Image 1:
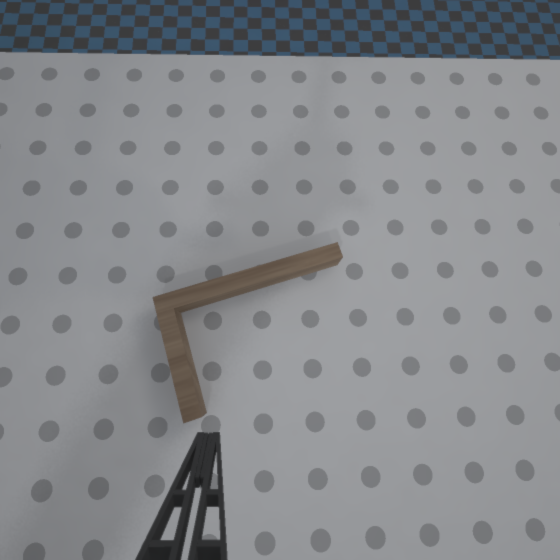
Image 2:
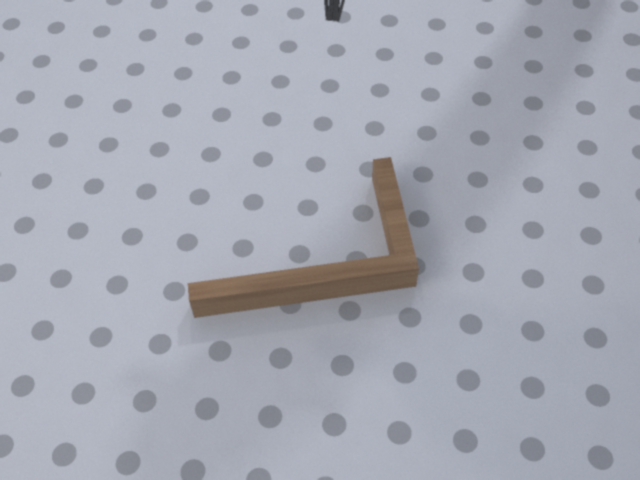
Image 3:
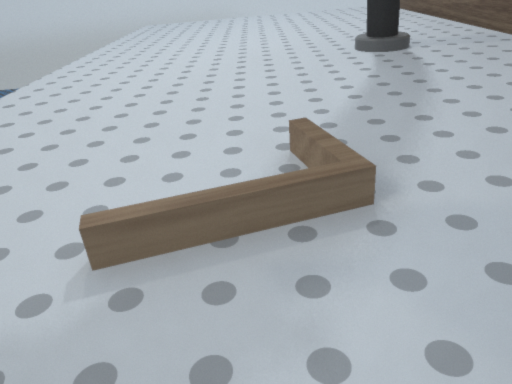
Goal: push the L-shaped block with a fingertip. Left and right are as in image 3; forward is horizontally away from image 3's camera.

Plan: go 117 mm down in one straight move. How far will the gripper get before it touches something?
All the way
